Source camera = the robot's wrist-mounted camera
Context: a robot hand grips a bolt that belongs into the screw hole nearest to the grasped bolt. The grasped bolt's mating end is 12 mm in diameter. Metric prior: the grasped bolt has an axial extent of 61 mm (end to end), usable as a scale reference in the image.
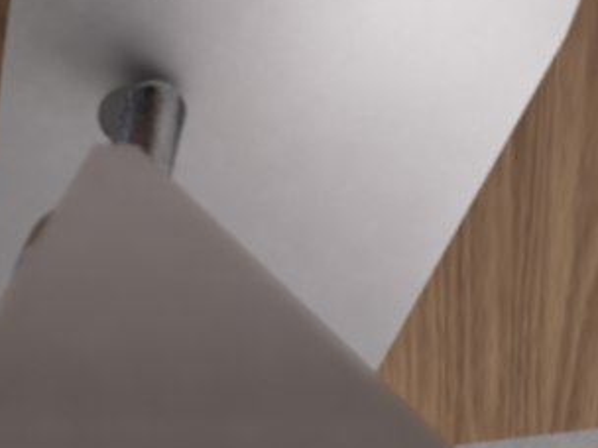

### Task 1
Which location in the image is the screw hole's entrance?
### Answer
x=131, y=116
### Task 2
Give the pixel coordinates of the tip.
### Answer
x=156, y=109
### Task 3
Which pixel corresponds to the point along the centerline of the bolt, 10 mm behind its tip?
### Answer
x=148, y=132
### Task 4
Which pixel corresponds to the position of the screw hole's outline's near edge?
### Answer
x=132, y=85
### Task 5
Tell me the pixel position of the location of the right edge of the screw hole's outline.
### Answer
x=165, y=118
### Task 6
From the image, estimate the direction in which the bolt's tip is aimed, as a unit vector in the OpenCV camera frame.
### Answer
[0.19, -0.57, 0.80]
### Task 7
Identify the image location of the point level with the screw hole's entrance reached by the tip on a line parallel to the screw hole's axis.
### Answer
x=156, y=104
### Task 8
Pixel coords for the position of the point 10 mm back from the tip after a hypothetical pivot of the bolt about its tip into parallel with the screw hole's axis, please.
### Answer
x=155, y=133
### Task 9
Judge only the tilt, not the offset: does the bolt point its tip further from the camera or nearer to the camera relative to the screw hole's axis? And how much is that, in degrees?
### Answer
Further, 1.0 deg
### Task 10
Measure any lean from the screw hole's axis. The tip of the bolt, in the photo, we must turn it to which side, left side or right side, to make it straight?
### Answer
left
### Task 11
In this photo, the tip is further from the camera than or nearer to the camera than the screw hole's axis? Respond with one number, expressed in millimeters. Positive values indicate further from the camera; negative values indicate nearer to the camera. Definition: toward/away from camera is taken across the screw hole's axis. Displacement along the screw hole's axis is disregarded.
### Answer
-2.9
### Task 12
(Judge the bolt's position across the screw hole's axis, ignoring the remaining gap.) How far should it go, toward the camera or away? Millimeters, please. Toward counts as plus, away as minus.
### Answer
-2.9 mm
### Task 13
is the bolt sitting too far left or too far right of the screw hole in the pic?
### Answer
too far right
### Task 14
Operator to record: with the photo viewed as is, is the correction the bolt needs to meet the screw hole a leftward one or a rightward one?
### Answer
Leftward
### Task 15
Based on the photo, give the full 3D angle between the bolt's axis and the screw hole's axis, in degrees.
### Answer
7.3 deg
